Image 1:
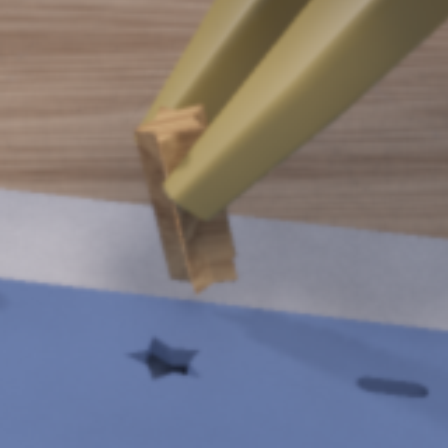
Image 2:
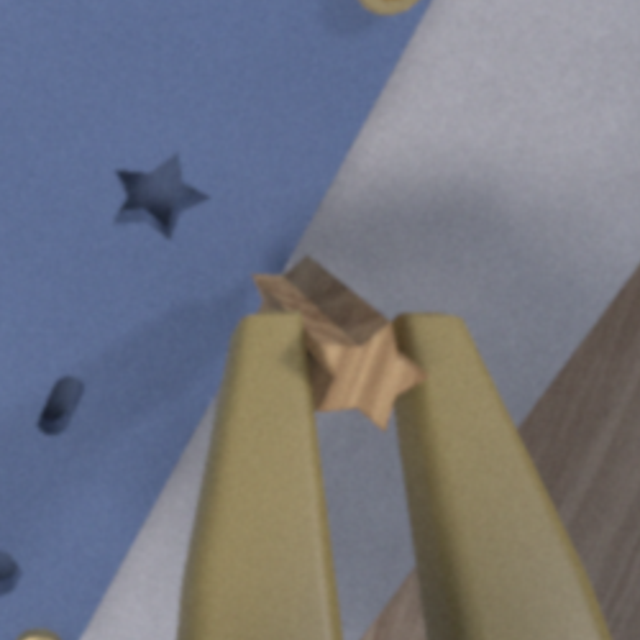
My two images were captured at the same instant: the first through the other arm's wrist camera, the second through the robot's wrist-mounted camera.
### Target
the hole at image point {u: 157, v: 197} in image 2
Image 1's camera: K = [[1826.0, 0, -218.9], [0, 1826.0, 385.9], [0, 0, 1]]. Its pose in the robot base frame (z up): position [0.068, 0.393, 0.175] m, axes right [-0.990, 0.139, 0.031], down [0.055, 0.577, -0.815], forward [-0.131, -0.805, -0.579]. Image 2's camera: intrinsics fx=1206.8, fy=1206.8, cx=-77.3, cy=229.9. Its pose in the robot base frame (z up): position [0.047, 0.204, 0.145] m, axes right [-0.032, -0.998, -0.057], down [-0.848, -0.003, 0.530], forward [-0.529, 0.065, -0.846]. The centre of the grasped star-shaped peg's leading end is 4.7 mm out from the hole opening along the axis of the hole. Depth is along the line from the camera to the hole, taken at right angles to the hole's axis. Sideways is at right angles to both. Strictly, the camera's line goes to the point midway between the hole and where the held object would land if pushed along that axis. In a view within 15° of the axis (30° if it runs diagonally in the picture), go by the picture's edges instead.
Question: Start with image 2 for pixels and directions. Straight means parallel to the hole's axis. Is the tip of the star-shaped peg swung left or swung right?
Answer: It's swung left.
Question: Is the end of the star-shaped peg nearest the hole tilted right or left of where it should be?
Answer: left
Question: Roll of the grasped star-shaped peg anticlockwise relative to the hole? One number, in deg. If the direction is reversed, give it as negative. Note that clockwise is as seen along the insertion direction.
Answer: 1
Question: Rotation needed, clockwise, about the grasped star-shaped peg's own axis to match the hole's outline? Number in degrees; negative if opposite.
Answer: 1
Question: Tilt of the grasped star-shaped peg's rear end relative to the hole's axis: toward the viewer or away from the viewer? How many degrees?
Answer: 19° toward
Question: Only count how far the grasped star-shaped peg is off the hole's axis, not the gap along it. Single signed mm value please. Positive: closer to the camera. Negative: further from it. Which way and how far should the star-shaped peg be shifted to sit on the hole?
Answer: 14.6
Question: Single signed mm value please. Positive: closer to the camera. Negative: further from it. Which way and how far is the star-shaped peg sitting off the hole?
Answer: -14.6
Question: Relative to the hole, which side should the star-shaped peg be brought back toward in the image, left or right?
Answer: Left
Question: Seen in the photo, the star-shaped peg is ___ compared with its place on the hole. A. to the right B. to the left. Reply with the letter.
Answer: A
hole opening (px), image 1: (166,359)
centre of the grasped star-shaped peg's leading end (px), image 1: (207,274)
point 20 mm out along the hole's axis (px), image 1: (188,240)
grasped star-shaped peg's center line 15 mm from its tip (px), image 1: (188,191)
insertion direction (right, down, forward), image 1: [-0.03, 0.81, 0.58]
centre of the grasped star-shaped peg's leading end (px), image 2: (289,300)
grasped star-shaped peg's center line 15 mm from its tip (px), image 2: (329,339)
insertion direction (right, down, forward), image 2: [0.06, -0.53, 0.85]
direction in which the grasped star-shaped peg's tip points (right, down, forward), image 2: [0.03, -0.20, 0.98]
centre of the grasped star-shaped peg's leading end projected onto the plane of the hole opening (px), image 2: (281,276)
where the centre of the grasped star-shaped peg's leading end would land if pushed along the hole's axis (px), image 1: (202,300)
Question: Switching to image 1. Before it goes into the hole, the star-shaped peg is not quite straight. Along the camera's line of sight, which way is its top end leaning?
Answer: Toward the camera
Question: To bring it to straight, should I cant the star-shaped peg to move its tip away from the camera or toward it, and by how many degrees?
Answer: Tip toward the camera, 7°
